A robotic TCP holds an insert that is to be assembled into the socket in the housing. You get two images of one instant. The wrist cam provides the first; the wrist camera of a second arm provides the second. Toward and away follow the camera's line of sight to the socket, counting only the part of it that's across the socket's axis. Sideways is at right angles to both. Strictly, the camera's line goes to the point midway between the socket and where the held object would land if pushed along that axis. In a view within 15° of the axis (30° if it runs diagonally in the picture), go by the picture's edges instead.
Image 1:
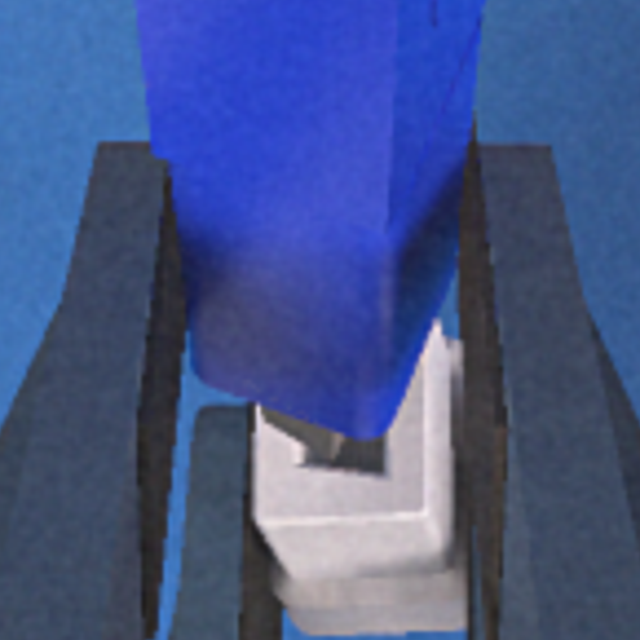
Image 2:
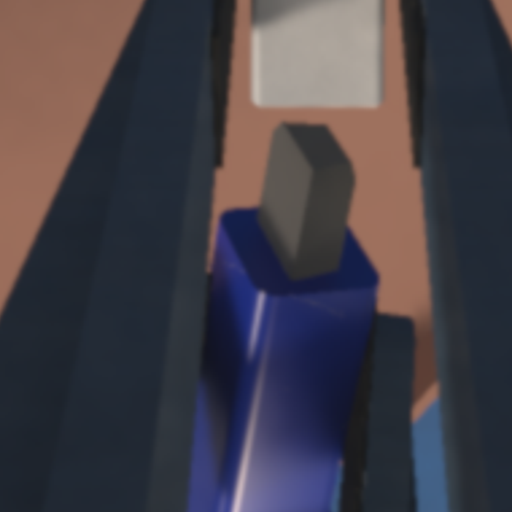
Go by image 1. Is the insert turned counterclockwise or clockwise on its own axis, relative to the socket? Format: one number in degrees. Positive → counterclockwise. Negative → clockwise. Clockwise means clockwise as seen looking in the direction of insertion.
-21
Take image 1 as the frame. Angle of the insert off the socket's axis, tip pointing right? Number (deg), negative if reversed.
-10
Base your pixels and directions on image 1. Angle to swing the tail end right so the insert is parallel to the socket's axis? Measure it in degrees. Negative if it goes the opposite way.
-10
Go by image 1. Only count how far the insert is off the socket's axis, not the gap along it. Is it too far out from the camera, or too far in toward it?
Too far in toward the camera, 2 mm.
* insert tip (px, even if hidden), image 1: (323, 389)
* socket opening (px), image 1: (341, 399)
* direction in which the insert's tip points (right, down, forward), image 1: [0.00, 0.44, 0.90]
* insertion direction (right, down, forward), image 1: [0.17, 0.39, 0.90]
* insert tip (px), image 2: (318, 144)
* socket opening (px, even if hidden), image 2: (317, 67)
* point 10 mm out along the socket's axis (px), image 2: (317, 159)
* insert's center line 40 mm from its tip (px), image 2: (256, 466)
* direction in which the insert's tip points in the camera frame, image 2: [0.16, -0.92, -0.36]
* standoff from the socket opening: 7 mm
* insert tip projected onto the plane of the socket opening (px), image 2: (318, 76)
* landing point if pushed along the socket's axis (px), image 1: (340, 427)
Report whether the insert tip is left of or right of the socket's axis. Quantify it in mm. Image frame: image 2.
0 mm
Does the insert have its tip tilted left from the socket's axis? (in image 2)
no
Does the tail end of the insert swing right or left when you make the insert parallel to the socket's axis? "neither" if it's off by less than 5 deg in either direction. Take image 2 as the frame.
right
